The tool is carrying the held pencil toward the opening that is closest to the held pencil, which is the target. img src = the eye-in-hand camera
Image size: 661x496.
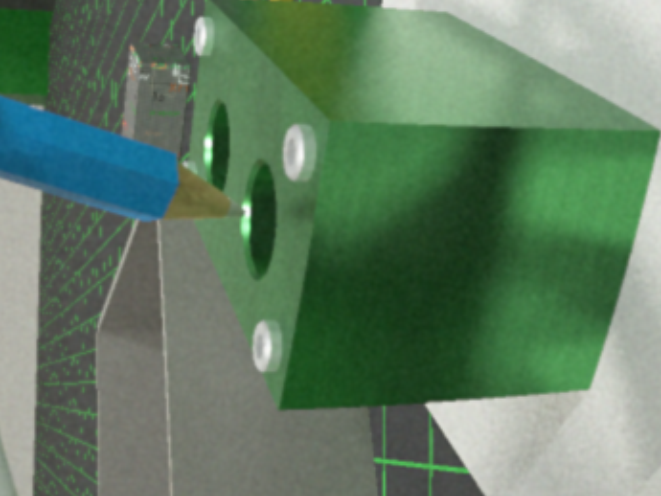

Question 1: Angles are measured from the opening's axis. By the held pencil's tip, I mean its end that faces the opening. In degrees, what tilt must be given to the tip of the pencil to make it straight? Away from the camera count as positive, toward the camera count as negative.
-16°
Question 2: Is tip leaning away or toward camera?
away
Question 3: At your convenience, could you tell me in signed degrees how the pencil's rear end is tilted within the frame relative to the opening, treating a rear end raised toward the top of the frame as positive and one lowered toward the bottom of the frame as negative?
+13°
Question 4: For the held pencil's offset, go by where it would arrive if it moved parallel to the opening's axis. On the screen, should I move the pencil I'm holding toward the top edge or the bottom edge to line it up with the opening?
bottom
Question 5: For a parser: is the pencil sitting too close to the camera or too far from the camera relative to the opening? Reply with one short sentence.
It is too close to the camera.
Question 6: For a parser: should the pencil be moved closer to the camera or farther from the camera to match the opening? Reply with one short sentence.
It should be moved farther from the camera.
